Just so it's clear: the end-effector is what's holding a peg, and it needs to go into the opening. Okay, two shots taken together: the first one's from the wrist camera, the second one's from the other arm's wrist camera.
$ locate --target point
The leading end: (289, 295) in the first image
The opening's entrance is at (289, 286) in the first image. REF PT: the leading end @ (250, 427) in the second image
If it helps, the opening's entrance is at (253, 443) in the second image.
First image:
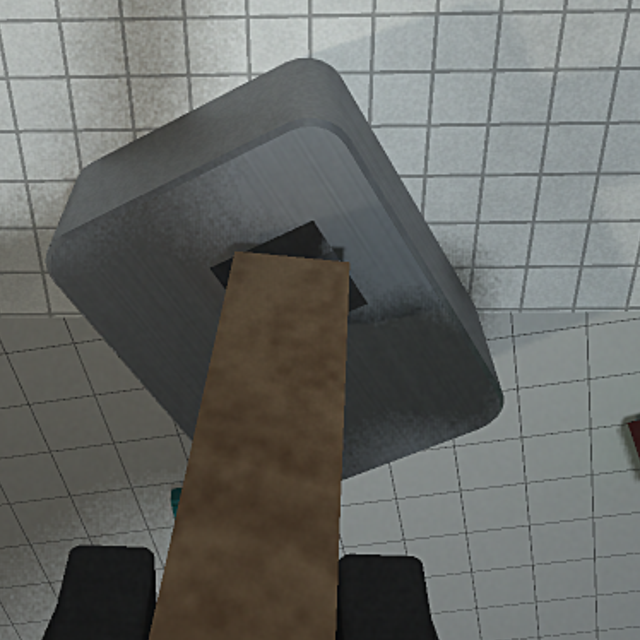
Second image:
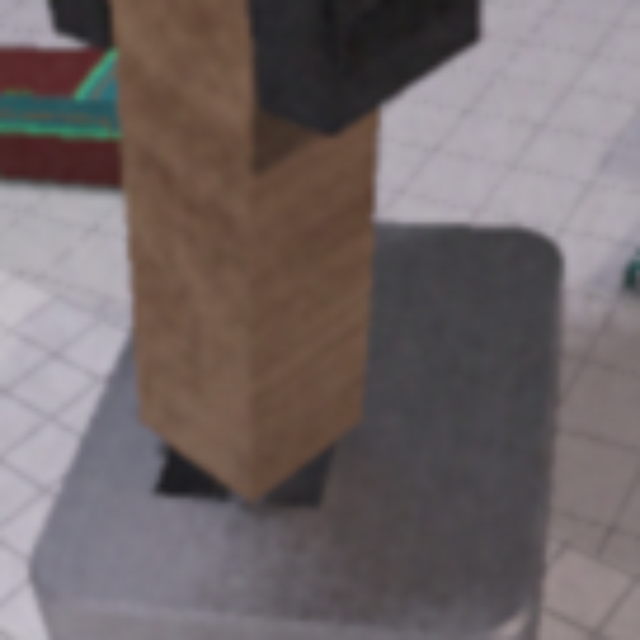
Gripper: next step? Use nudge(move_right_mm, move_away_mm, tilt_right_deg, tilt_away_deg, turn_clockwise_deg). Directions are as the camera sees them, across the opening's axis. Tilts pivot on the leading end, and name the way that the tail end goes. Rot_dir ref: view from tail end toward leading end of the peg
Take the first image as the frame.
nudge(0.0, 0.0, 6, -3, -32)
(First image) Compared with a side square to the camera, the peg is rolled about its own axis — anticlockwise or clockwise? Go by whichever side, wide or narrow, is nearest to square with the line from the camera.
anticlockwise
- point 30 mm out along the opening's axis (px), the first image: (291, 423)
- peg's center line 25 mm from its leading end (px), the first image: (274, 416)
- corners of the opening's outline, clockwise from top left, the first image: (209, 268), (313, 220), (368, 303), (267, 346)
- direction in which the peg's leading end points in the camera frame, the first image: [0.11, -0.50, 0.86]
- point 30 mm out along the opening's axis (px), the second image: (223, 238)
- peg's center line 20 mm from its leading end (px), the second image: (250, 295)
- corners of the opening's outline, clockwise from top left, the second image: (193, 383), (348, 393), (319, 509), (151, 495)
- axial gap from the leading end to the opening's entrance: 2.6 mm
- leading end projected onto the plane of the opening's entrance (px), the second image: (253, 443)
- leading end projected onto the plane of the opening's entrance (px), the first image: (289, 286)
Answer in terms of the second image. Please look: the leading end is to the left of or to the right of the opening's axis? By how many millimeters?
0.0 mm
